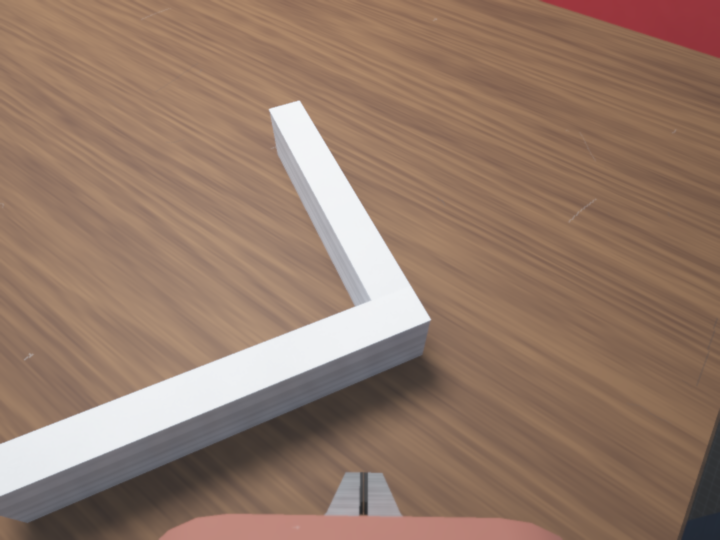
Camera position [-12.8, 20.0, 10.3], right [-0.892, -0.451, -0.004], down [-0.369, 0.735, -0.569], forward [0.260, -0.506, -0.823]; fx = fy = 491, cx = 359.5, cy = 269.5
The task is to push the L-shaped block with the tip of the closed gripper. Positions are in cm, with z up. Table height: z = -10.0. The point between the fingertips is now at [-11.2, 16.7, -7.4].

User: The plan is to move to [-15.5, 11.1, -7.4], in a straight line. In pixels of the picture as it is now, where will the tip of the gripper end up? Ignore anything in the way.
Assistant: [532, 390]

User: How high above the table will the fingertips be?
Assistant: 2.6 cm

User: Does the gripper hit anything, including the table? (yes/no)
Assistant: no
